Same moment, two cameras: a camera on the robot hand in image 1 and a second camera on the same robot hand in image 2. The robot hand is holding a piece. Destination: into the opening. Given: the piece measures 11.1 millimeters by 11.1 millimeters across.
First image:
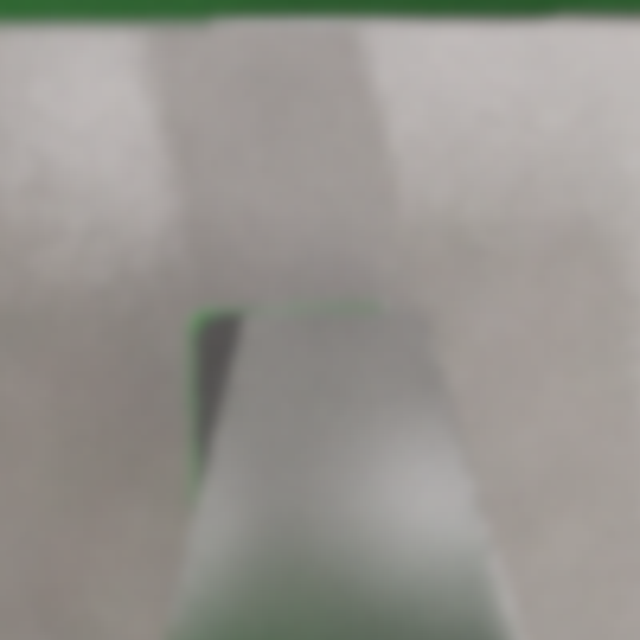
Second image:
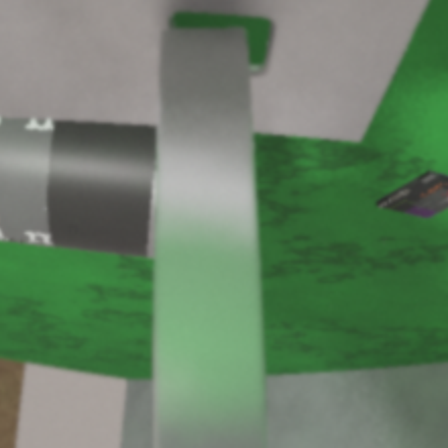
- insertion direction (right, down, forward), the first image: [-0.11, 0.07, 0.99]
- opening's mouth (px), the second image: (221, 45)
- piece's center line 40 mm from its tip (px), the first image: (341, 617)
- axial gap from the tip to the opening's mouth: 0.9 mm
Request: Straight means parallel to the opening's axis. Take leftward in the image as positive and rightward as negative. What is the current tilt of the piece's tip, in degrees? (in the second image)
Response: 5°
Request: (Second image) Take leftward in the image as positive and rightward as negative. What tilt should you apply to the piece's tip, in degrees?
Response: -5°
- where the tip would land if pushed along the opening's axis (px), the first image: (335, 398)
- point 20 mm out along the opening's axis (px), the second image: (208, 181)
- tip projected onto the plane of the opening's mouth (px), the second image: (204, 49)
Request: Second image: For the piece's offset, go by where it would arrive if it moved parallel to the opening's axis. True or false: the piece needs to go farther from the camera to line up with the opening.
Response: False
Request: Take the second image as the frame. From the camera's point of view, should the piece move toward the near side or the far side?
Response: Toward the near side.
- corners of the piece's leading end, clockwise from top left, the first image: (243, 312), (427, 309), (429, 486), (248, 489)
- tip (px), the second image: (204, 54)
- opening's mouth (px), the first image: (300, 416)
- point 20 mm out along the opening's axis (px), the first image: (332, 485)
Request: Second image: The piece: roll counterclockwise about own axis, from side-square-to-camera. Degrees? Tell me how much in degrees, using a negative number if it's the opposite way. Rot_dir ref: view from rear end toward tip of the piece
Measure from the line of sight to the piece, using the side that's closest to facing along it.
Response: 0
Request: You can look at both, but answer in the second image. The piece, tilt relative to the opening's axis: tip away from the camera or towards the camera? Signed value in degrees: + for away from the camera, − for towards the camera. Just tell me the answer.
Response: 3
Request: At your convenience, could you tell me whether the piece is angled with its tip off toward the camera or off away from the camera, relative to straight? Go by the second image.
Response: Away
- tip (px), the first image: (337, 400)
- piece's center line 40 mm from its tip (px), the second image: (208, 356)
